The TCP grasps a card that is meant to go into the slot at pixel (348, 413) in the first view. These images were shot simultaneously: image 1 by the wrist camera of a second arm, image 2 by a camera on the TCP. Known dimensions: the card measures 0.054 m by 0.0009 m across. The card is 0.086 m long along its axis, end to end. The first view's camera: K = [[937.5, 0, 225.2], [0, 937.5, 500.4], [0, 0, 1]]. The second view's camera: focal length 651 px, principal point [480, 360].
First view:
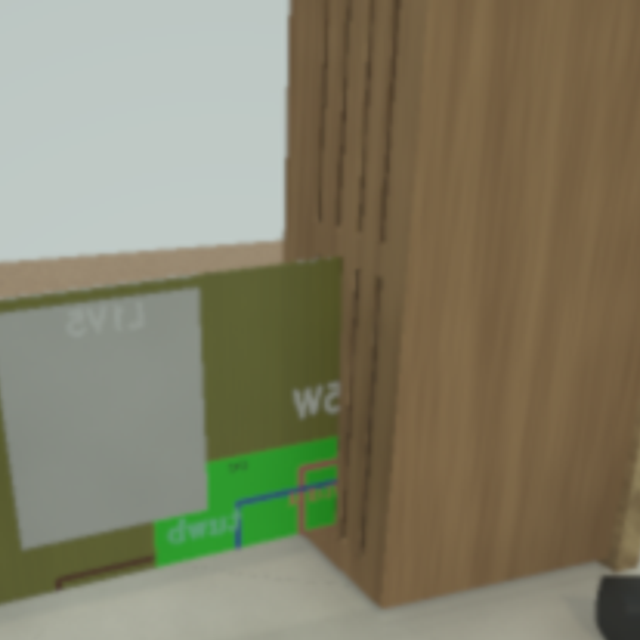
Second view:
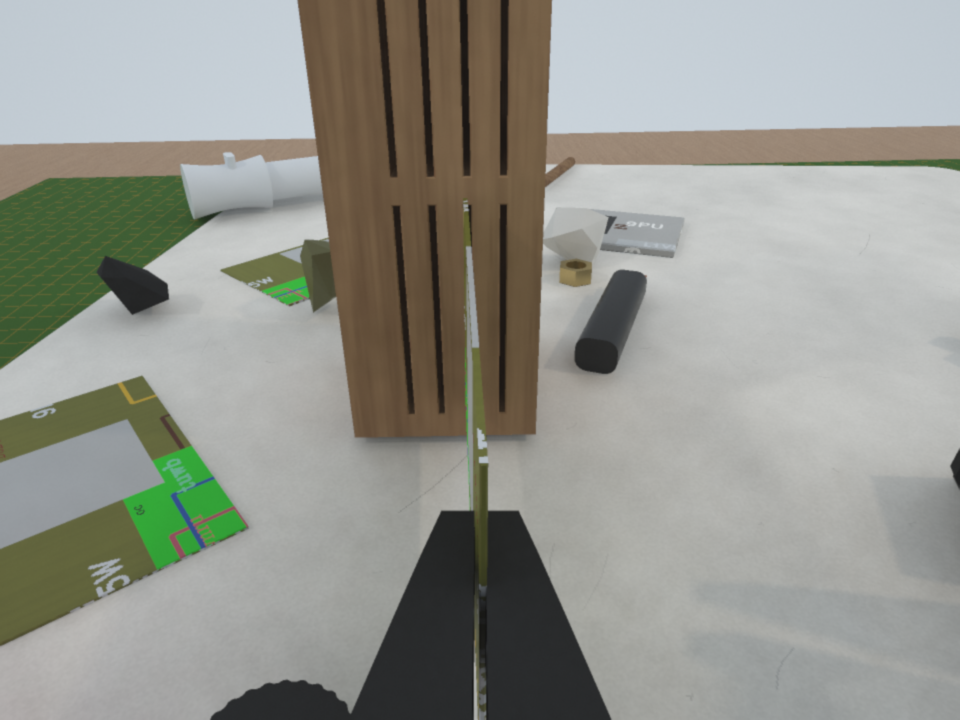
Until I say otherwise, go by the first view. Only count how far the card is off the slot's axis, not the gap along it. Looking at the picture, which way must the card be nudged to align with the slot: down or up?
Down
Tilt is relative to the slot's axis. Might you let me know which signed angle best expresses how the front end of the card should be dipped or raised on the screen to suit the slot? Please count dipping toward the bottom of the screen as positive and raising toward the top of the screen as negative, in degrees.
+2°
